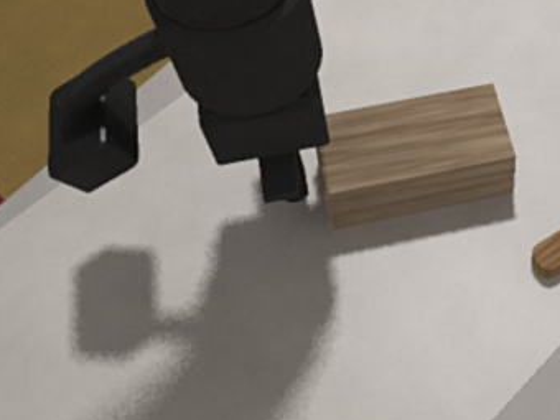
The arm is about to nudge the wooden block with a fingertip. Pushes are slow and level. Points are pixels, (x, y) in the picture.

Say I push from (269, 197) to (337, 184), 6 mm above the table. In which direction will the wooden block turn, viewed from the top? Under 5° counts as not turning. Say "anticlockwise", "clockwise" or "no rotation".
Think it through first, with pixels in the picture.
In the picture, it goes mostly right.
The center of mass is at (414, 155). Projected to the push's height, it's at (415, 168).
The push's line passes through the center of mass.
Pushing right, through the center of mass, slides it with almost no turn.
Answer: no rotation
